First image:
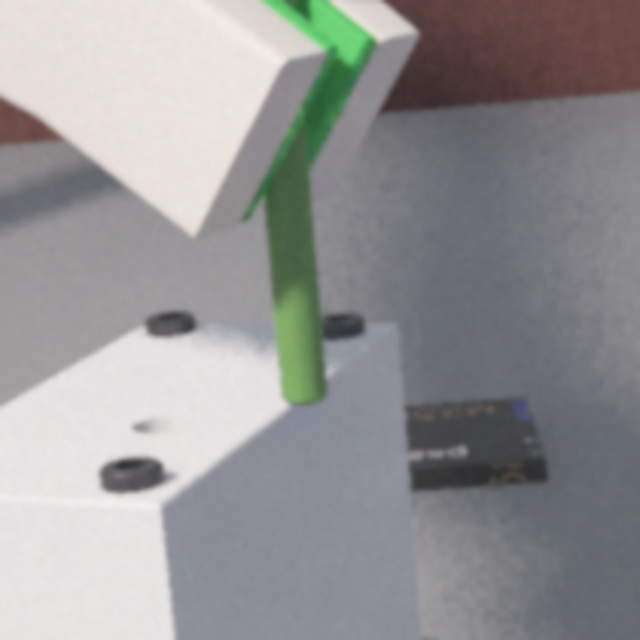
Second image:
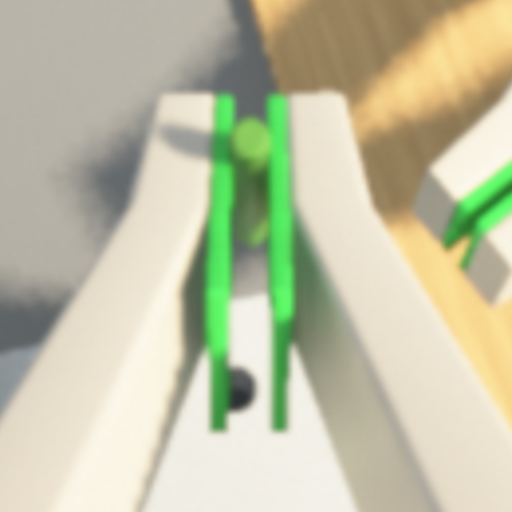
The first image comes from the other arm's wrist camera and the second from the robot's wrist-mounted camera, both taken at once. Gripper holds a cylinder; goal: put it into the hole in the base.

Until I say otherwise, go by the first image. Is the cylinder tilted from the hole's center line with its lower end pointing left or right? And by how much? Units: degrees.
0°
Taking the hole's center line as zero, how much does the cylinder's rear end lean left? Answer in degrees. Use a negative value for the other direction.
0
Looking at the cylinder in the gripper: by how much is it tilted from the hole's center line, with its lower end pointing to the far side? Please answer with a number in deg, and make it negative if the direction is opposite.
-2
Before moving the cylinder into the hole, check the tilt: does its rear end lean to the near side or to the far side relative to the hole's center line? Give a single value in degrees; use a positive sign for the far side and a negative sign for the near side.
2
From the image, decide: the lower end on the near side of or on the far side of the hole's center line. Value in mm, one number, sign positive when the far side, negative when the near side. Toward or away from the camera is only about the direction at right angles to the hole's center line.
-13.8
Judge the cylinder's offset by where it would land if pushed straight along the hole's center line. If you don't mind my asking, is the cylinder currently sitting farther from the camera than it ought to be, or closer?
closer
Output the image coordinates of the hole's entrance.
[159, 425]
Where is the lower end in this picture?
[304, 400]
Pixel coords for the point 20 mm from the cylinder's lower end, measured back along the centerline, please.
[287, 200]
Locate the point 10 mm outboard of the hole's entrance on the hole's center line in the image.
[149, 333]
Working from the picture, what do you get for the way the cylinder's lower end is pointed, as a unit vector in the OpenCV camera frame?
[0.09, 0.97, 0.22]
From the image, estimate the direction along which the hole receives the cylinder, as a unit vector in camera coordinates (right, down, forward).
[0.09, 0.96, 0.25]
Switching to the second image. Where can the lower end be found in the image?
[250, 230]
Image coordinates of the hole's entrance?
[236, 389]
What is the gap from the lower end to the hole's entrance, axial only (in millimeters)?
5.0 mm
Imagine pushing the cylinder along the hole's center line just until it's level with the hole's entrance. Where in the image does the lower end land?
[250, 238]
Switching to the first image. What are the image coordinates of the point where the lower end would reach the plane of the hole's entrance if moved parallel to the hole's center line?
[309, 449]
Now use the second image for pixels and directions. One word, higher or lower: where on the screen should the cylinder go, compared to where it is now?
lower
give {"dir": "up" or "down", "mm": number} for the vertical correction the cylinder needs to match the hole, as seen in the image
{"dir": "down", "mm": 20.3}
